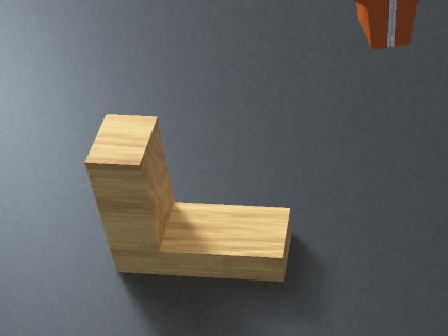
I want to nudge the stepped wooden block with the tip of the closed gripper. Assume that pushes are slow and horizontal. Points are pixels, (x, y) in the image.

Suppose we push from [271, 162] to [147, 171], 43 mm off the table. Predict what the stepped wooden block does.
It slides, and turns counterclockwise by about 15° (seen from above).
